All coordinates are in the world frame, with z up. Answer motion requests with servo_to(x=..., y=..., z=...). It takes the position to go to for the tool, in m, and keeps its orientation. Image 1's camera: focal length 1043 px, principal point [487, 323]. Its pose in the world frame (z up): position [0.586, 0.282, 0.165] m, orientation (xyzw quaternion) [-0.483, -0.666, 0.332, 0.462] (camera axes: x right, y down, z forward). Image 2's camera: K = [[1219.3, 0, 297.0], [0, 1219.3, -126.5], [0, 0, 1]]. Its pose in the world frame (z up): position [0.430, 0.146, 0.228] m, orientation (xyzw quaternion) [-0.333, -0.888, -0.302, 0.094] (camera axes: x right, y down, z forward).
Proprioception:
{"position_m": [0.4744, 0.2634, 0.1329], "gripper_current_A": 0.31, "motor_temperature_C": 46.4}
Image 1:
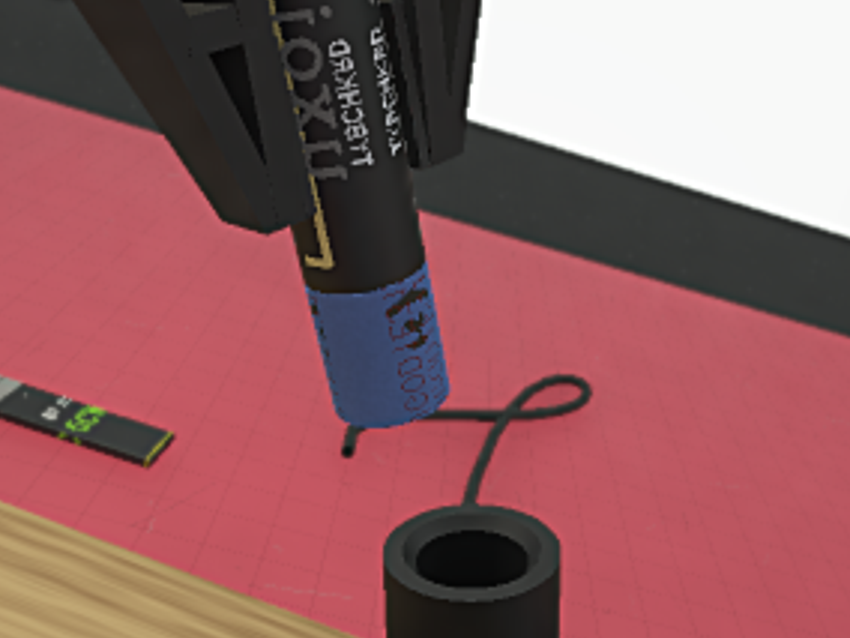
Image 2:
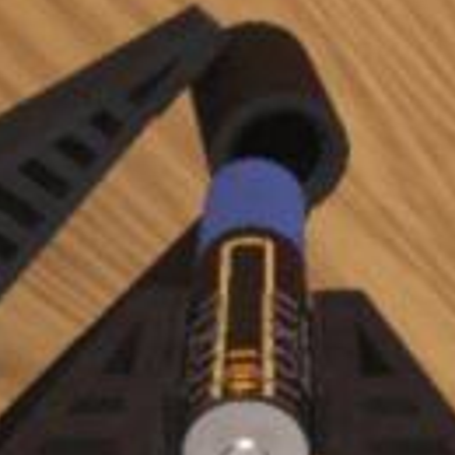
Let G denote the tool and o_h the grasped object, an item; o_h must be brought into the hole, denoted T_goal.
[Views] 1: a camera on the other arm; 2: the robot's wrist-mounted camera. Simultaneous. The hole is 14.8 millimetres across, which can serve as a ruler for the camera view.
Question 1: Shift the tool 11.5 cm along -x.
servo_to(x=0.3594, y=0.2634, z=0.1329)

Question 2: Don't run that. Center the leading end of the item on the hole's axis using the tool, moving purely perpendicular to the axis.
servo_to(x=0.4720, y=0.2723, z=0.1357)
